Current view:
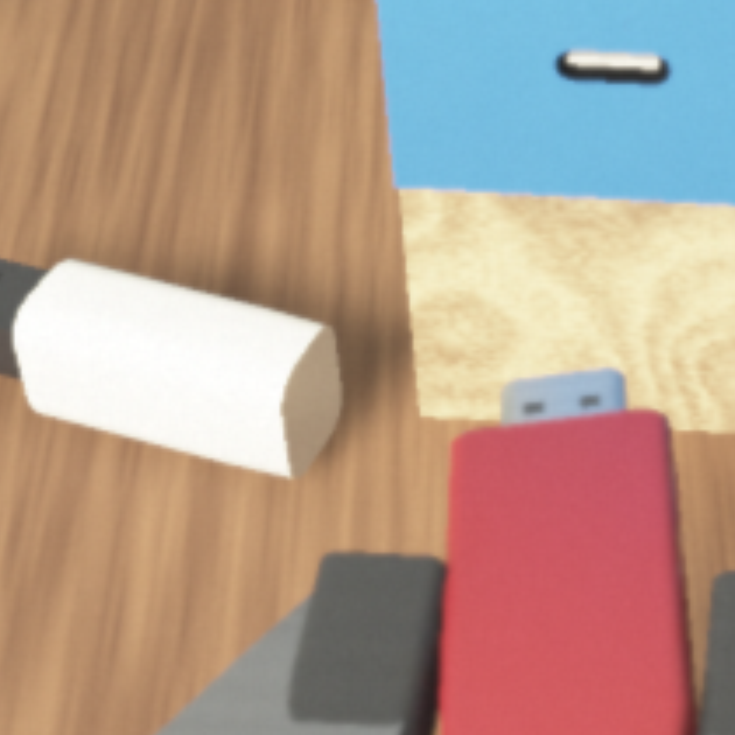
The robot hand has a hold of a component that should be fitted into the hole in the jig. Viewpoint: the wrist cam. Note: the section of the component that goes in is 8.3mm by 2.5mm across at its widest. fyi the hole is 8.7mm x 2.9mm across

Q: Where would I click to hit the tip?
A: (563, 384)
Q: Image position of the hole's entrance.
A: (612, 68)
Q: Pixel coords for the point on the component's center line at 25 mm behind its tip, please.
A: (571, 673)
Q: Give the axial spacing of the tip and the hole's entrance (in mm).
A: 28.6 mm
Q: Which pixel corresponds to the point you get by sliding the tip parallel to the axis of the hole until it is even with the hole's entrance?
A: (608, 121)
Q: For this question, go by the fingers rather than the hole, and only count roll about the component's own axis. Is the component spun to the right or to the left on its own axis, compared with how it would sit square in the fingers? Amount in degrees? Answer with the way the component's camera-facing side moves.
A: left, 7 degrees
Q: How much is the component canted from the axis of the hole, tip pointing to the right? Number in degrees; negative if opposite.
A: -7
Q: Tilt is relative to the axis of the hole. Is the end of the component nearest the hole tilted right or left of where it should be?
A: left
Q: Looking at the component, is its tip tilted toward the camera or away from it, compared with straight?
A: away
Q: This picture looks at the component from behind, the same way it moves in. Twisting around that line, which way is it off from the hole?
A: Counterclockwise.
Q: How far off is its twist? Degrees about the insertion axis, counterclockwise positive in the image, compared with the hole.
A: +7
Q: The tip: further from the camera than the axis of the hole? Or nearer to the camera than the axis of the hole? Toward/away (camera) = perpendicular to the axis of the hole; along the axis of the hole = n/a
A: further
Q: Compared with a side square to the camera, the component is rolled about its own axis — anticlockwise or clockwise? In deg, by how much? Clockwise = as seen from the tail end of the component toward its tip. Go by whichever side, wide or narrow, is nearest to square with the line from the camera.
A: anticlockwise, 7 degrees
